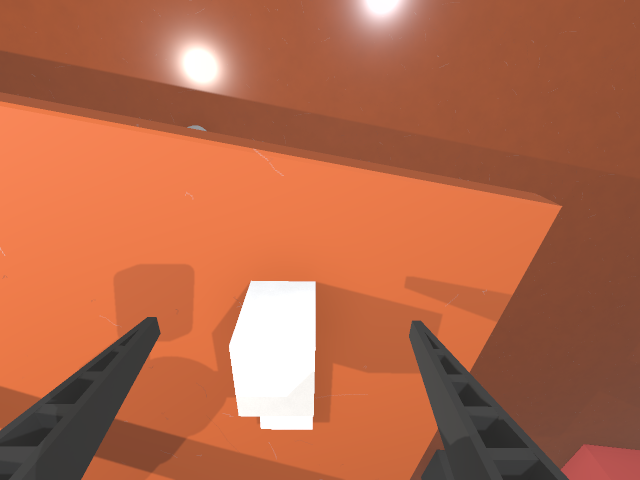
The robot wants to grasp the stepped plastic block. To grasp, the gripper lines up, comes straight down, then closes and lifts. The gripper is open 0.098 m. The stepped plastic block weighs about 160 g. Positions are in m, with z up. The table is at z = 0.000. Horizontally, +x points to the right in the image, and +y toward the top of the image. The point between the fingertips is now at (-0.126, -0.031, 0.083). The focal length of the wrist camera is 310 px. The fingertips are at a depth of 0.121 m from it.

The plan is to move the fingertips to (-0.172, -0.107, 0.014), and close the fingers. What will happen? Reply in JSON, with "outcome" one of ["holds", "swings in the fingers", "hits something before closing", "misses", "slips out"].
{"outcome": "hits something before closing"}

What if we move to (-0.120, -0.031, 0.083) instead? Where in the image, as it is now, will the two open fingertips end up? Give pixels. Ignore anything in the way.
(174, 325) and (426, 328)

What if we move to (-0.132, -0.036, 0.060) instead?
(170, 299) and (382, 302)

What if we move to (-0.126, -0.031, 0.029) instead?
(203, 257) and (383, 260)

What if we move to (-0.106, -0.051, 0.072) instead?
(224, 342) and (441, 345)

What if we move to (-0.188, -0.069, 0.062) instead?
(70, 356) and (267, 358)

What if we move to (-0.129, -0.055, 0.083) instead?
(163, 369) and (395, 371)

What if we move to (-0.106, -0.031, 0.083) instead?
(211, 324) and (461, 328)
